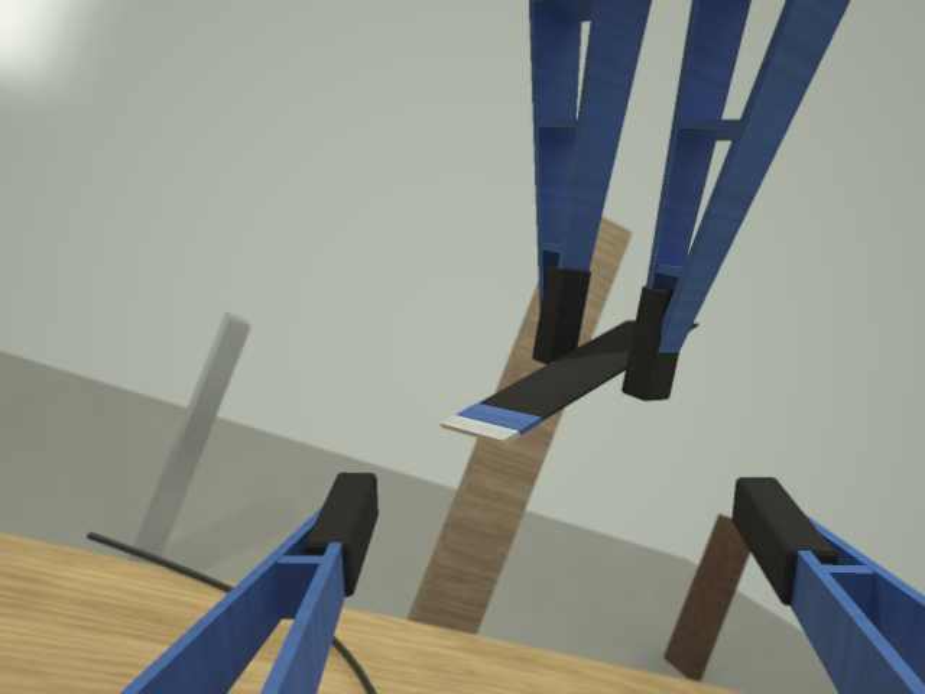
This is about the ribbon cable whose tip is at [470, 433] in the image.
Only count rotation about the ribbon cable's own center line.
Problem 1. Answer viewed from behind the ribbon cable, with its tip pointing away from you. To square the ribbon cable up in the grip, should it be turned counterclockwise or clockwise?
Counterclockwise

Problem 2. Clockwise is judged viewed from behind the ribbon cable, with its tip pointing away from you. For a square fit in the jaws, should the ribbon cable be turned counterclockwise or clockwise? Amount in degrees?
11° counterclockwise
